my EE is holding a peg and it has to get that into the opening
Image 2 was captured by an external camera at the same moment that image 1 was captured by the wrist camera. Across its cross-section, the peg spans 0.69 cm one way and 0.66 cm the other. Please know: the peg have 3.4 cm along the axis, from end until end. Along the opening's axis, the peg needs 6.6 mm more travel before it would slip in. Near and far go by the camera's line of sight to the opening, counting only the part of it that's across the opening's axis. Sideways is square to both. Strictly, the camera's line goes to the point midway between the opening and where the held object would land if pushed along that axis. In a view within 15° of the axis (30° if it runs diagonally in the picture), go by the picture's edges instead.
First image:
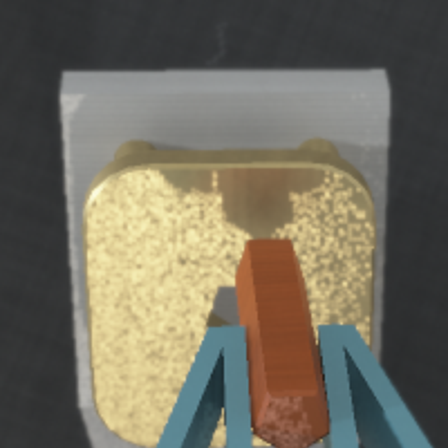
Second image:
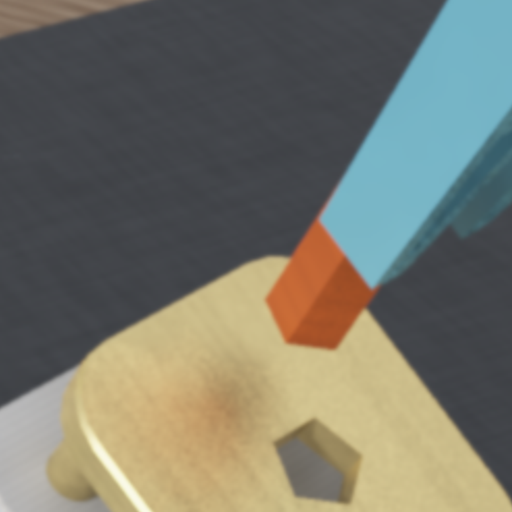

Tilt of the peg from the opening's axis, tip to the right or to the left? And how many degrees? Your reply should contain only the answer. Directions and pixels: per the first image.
Left, 1°
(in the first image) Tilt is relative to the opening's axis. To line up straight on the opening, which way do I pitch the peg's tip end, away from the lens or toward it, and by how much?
Toward the lens, 5°
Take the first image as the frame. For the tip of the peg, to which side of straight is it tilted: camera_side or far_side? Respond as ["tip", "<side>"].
["tip", "far_side"]
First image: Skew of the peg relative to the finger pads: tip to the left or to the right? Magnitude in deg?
Left, 1°
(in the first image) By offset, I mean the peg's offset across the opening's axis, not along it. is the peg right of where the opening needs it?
yes
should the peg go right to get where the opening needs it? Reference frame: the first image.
no
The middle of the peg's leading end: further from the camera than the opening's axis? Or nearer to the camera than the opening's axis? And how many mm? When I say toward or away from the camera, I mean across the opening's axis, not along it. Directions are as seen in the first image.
Nearer, 9.2 mm
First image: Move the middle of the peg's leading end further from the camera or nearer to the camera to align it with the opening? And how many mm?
Further, 9.2 mm
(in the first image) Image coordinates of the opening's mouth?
[243, 313]
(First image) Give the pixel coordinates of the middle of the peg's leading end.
[269, 264]
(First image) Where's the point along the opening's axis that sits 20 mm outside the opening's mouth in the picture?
[249, 416]
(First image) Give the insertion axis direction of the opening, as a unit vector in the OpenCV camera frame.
[-0.08, -0.55, 0.83]
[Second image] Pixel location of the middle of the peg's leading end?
[304, 319]
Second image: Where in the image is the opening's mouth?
[319, 463]
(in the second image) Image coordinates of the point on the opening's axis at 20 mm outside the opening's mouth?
[430, 345]
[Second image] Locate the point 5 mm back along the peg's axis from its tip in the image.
[328, 284]
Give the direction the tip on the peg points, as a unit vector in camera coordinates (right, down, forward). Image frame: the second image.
[-0.43, 0.51, 0.75]
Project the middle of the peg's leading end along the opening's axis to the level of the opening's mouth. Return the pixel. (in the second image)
[270, 358]
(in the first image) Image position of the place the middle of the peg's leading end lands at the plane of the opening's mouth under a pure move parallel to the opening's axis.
[266, 234]
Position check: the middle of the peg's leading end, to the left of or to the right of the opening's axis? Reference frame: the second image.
Left
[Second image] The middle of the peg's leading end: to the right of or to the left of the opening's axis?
Left
